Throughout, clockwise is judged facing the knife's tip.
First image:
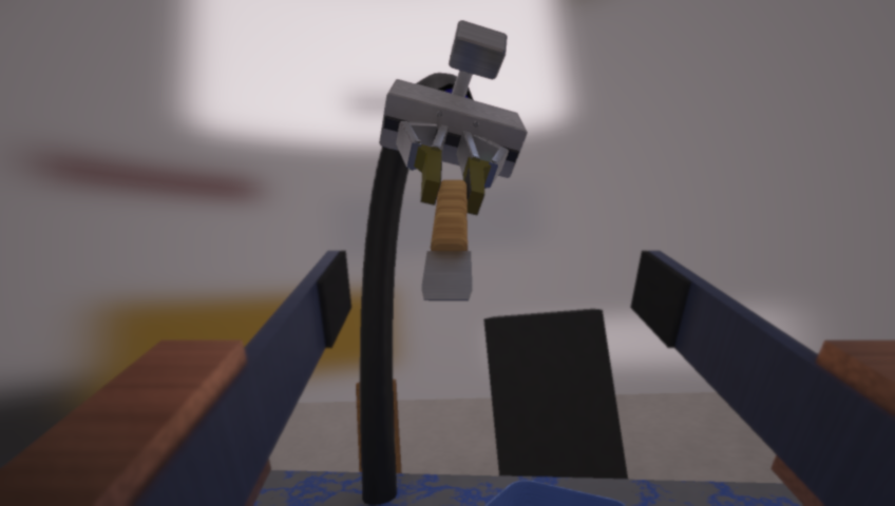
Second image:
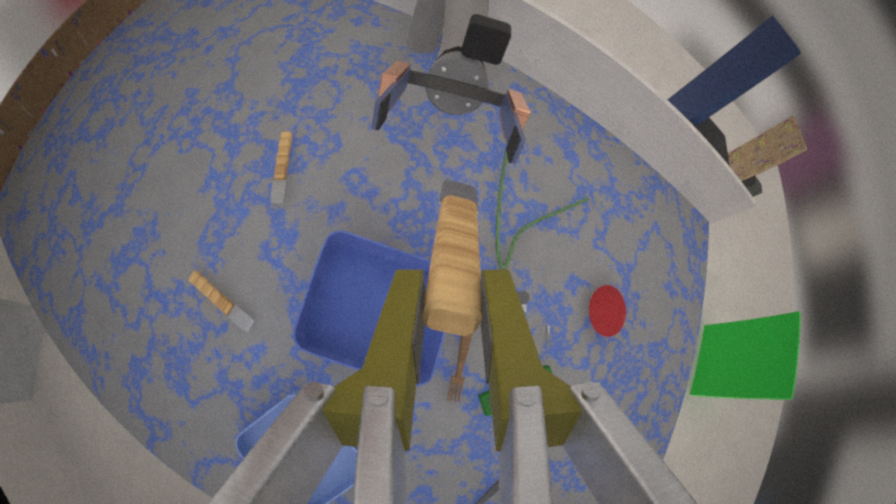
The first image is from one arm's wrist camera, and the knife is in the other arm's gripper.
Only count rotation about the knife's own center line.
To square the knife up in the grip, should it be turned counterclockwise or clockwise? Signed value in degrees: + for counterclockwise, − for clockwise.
-16
